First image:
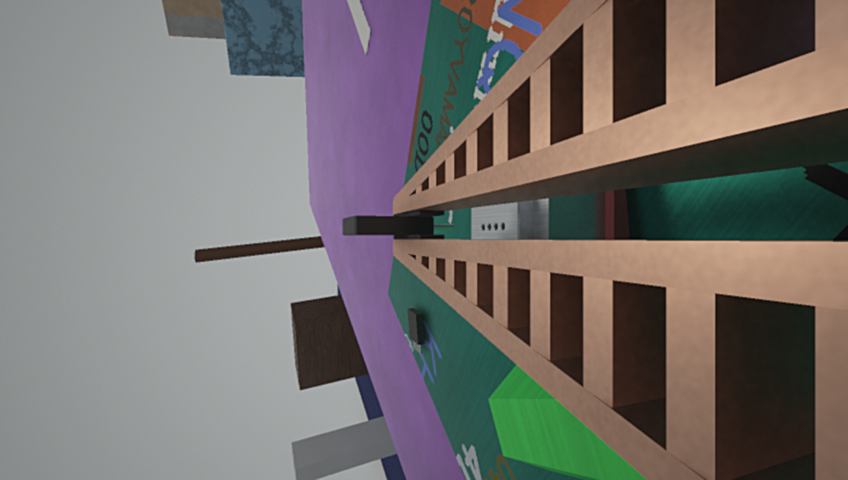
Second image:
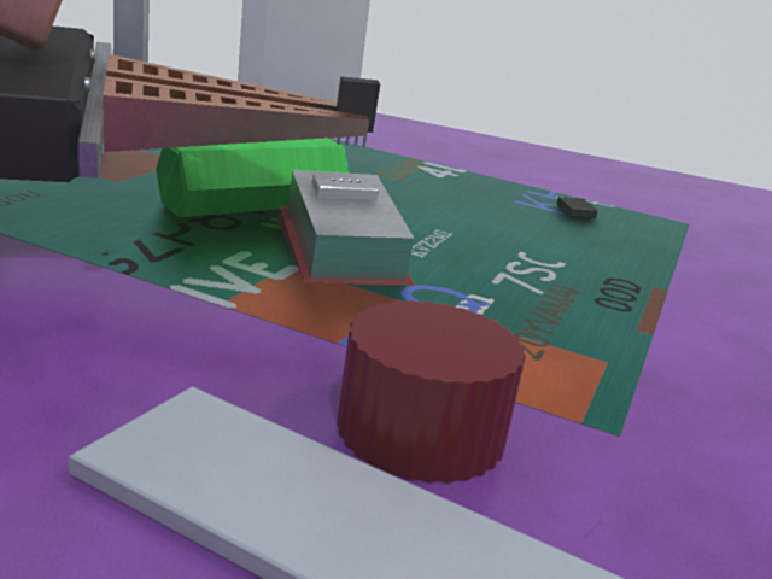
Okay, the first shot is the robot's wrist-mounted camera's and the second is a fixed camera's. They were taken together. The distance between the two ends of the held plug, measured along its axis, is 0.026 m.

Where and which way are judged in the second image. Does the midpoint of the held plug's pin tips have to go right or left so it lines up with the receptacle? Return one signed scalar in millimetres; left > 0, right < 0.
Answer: 0
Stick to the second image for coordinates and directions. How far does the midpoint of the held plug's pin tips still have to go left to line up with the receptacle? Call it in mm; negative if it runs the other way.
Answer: 0
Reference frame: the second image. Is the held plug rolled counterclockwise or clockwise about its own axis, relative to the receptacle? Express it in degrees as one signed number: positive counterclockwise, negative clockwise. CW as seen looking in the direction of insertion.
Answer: 0
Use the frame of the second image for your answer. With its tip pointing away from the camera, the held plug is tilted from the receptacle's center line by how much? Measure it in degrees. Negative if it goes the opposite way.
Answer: 0
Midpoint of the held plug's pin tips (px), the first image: (444, 227)
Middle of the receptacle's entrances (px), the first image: (492, 226)
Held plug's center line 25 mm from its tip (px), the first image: (353, 226)
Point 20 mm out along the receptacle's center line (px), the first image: (427, 226)
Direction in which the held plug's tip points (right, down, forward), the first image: [0.93, 0.00, 0.37]
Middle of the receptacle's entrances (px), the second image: (345, 180)
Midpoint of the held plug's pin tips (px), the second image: (351, 145)
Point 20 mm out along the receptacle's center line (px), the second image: (353, 133)
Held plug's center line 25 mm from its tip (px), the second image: (360, 83)
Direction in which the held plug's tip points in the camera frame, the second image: [-0.16, 0.86, 0.48]
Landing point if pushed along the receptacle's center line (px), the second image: (345, 180)
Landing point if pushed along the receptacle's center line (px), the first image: (492, 227)
